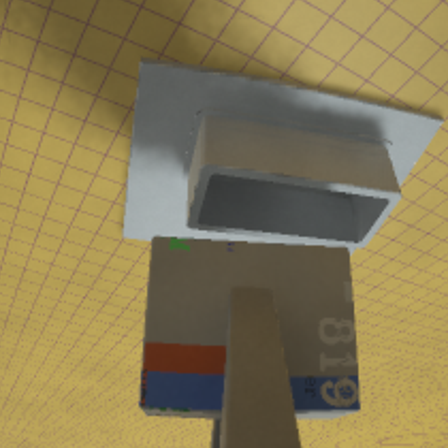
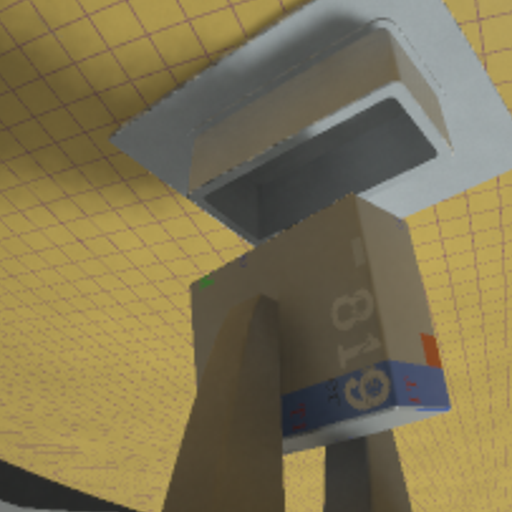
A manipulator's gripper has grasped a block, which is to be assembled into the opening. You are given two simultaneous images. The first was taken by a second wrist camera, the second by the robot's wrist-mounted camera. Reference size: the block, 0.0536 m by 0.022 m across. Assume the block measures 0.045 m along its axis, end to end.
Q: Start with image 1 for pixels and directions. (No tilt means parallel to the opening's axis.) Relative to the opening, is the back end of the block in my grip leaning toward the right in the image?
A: No
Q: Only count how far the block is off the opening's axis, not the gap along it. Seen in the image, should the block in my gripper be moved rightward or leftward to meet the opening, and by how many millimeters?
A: Rightward, 14.5 mm
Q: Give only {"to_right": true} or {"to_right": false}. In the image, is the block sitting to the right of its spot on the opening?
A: {"to_right": false}
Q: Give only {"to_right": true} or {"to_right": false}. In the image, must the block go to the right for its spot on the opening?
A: {"to_right": true}
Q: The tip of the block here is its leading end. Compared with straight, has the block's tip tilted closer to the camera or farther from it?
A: Closer to the camera.
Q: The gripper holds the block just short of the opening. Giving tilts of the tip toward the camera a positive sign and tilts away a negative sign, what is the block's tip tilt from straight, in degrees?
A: +10.0°
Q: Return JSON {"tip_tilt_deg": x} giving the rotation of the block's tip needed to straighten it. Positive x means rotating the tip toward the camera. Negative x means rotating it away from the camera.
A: {"tip_tilt_deg": -10.0}
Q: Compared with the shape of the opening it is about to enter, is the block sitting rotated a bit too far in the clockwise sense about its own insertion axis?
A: No
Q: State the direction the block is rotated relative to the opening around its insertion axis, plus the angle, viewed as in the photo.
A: counterclockwise, 6.7°
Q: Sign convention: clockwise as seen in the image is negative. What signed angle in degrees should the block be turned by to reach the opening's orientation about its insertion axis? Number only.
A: -6.7
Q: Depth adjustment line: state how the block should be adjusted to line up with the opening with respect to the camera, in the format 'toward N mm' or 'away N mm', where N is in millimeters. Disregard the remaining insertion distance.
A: toward 2.3 mm
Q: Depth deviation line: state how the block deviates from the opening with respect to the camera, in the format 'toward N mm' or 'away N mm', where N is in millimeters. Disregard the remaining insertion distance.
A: away 2.3 mm
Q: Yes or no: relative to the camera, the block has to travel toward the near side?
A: Yes
